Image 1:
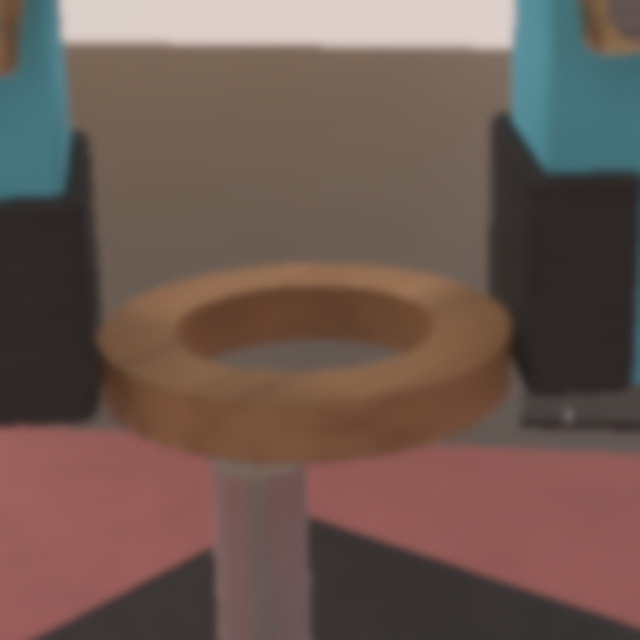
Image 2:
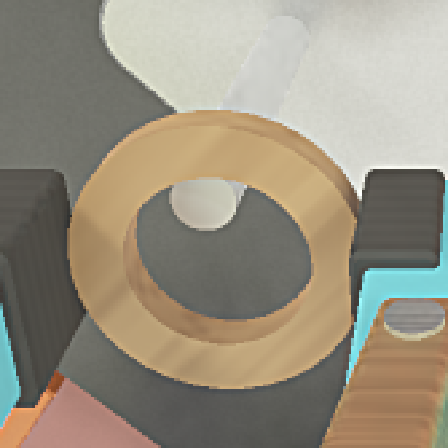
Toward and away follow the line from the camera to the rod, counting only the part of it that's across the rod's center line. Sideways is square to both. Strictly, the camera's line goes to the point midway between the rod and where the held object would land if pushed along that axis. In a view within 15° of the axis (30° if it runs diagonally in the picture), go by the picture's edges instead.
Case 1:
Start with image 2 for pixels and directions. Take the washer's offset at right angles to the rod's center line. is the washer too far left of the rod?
no
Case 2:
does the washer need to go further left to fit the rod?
yes
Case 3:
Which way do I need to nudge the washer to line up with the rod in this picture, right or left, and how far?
Left, 4 mm
